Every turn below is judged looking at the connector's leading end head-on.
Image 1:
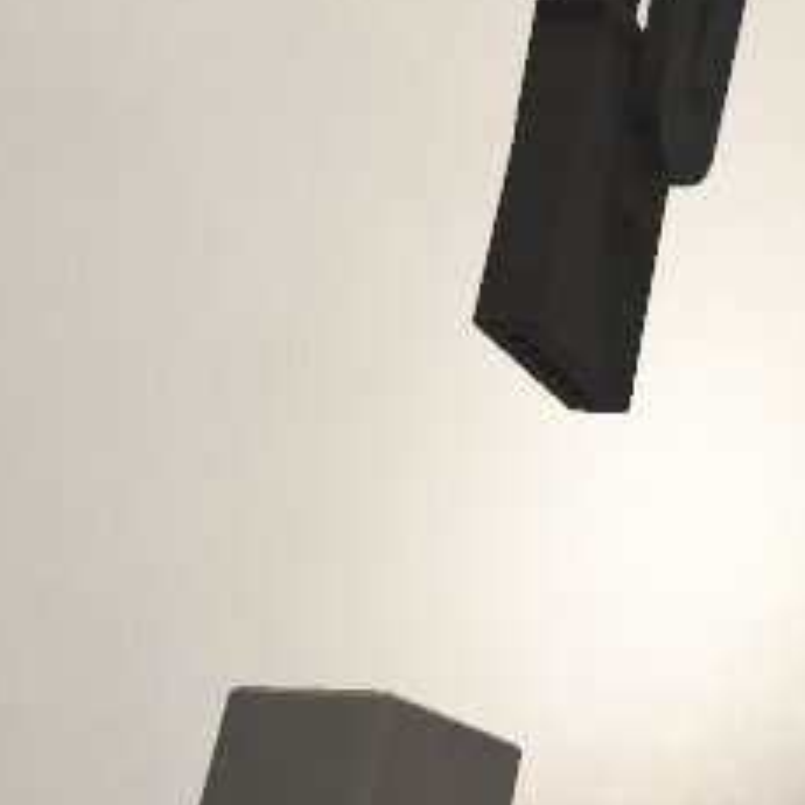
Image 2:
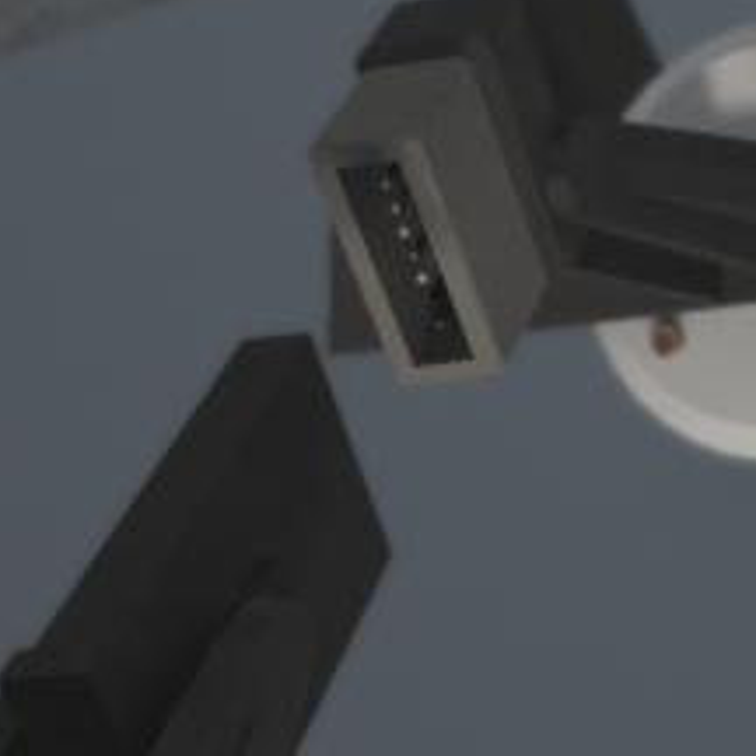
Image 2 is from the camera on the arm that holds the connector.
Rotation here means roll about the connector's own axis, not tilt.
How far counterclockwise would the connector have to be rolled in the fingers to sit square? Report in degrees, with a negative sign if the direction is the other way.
10

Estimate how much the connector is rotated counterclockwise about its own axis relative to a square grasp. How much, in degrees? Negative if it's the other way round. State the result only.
-10
